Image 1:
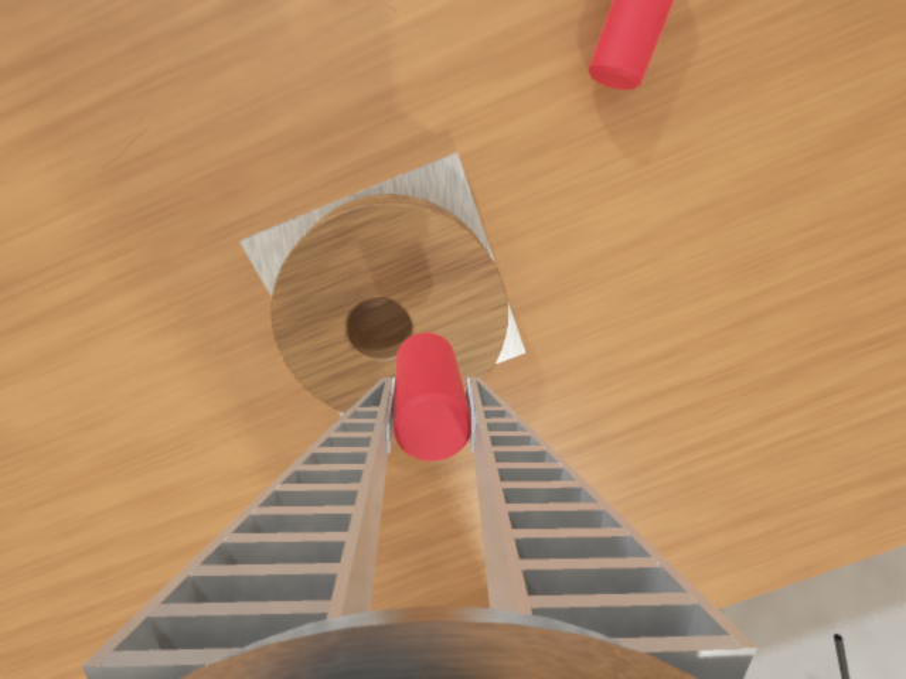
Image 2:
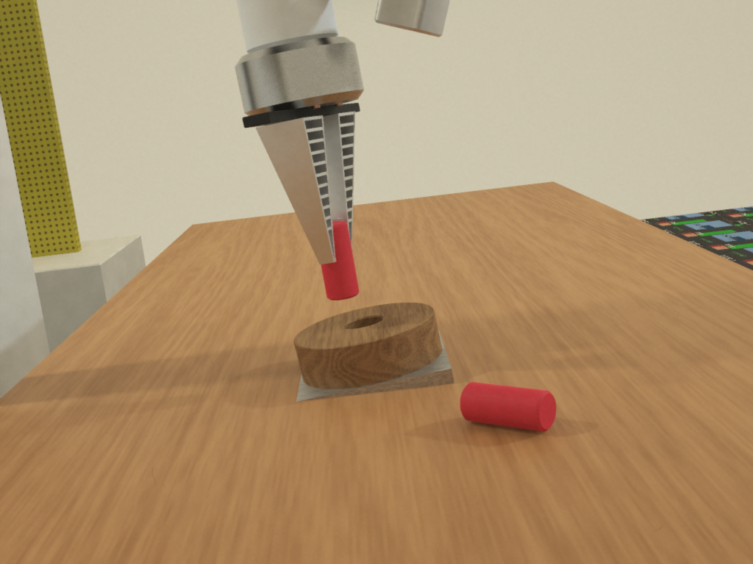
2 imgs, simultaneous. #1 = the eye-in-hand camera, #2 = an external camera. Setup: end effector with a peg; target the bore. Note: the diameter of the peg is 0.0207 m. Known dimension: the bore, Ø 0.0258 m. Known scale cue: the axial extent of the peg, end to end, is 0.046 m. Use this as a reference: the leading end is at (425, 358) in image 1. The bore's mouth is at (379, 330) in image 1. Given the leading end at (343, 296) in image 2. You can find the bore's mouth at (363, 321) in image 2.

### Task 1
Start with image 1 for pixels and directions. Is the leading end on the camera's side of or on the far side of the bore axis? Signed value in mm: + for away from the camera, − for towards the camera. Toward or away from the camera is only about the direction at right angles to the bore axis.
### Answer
1
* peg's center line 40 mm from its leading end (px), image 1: (432, 418)
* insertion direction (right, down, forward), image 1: [-0.10, -0.41, 0.91]
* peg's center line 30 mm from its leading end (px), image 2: (335, 249)
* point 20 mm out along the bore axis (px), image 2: (356, 292)
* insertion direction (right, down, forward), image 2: [0.21, 0.96, 0.20]
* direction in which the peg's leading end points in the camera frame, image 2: [0.17, 0.96, 0.22]
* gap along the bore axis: 22 mm
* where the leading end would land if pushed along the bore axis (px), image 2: (351, 330)
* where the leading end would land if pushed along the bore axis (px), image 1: (423, 333)
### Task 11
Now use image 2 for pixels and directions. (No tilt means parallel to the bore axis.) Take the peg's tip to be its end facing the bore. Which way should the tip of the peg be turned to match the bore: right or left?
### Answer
Right
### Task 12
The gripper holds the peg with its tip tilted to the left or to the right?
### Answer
The tip is tilted to the left.
